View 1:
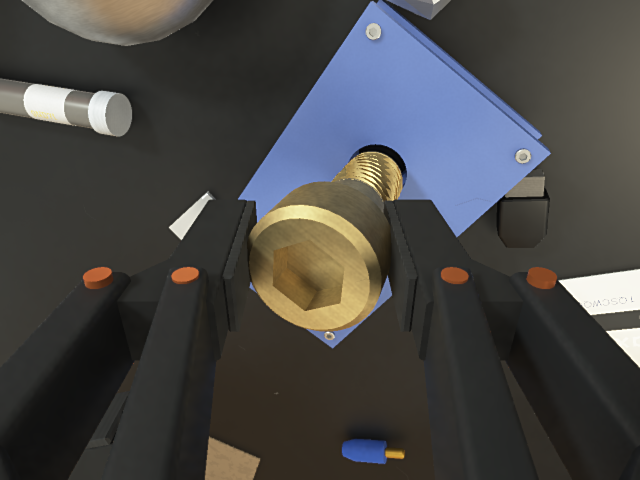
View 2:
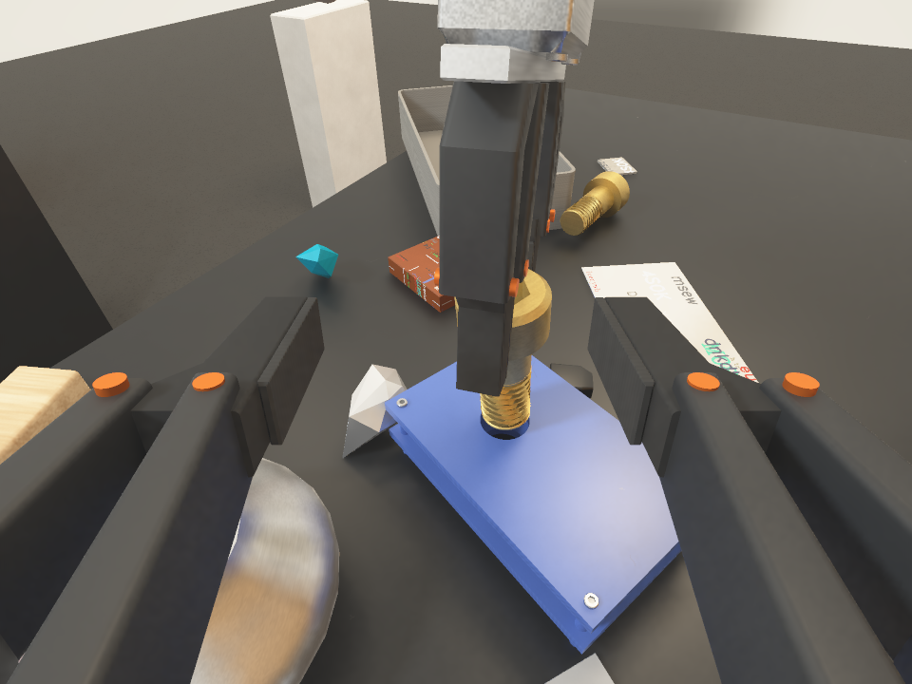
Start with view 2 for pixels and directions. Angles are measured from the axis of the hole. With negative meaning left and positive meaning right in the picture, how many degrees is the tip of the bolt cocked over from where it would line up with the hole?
3°
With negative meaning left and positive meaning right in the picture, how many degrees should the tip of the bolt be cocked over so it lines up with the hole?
-3°
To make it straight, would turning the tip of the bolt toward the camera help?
Yes
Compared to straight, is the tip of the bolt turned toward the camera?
No
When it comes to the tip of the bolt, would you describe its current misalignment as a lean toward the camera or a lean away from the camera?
Away
